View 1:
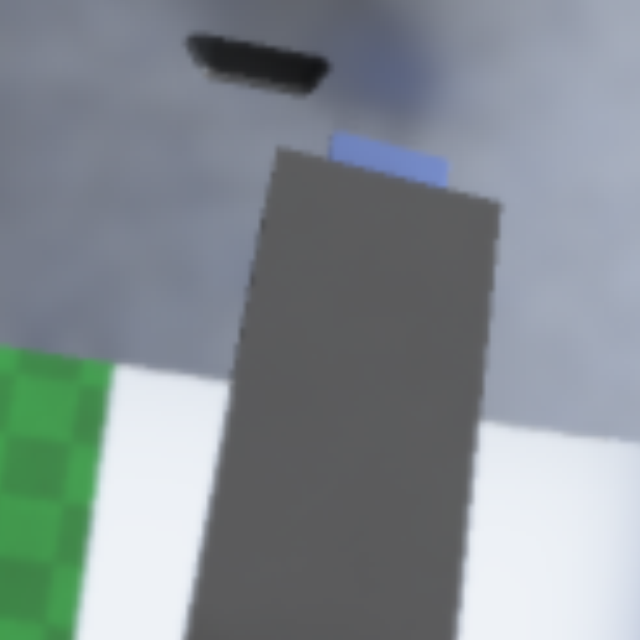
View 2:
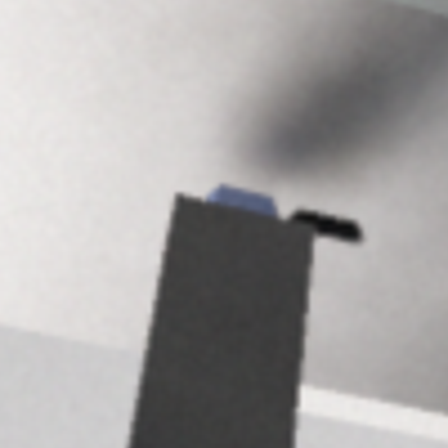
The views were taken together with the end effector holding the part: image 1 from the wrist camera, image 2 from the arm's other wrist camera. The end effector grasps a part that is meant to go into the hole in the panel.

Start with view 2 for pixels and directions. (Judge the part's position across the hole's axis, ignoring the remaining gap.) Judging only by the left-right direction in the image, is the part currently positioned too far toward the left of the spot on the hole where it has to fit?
Yes

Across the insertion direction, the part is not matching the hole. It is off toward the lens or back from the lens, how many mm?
Toward the lens, 4 mm.

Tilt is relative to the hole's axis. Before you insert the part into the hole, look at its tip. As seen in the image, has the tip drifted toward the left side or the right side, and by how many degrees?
The left side, 2 degrees

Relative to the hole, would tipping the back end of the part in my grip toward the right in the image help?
No
